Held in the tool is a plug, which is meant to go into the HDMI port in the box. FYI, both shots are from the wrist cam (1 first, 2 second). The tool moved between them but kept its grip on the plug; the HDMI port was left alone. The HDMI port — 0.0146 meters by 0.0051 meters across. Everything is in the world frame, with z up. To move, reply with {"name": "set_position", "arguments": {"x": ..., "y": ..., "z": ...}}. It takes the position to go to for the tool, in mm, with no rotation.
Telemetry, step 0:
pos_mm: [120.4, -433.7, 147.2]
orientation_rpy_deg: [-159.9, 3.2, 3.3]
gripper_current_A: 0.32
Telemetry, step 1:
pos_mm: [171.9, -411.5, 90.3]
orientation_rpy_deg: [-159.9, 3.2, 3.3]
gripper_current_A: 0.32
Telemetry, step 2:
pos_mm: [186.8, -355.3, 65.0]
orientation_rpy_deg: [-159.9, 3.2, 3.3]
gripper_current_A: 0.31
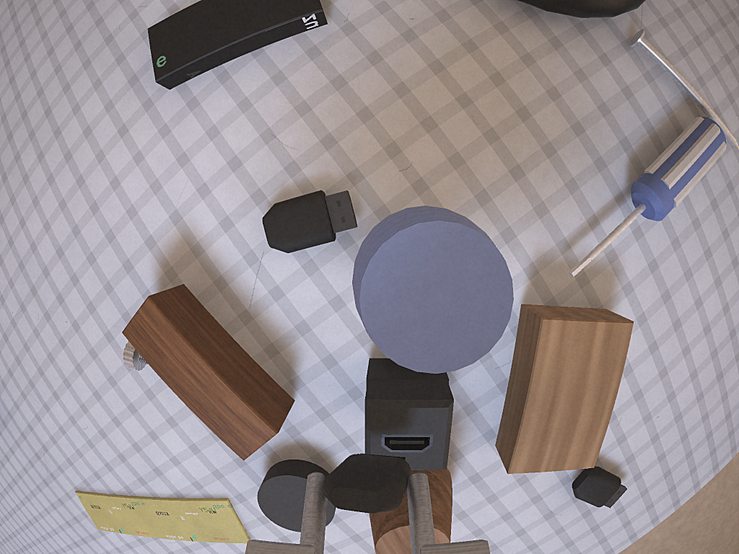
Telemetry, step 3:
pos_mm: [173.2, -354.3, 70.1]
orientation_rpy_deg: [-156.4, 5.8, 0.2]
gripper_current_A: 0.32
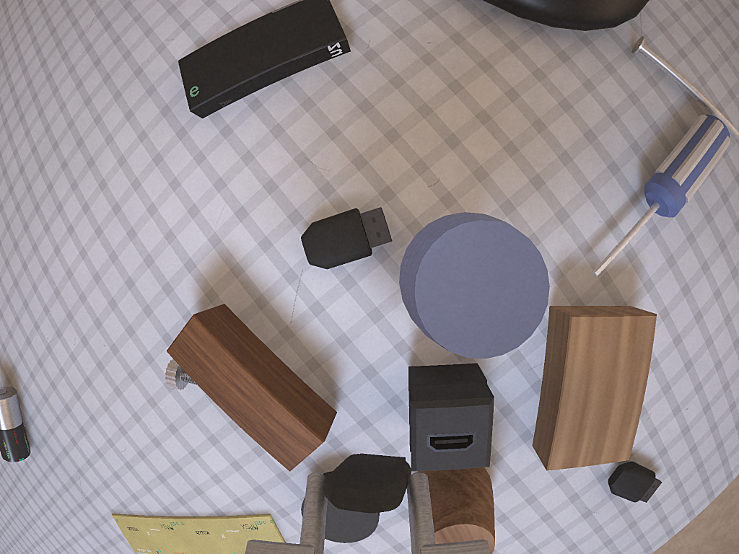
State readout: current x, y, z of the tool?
[173.2, -354.3, 70.1]
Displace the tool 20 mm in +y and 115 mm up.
{"name": "set_position", "arguments": {"x": 173.2, "y": -334.3, "z": 185.1}}
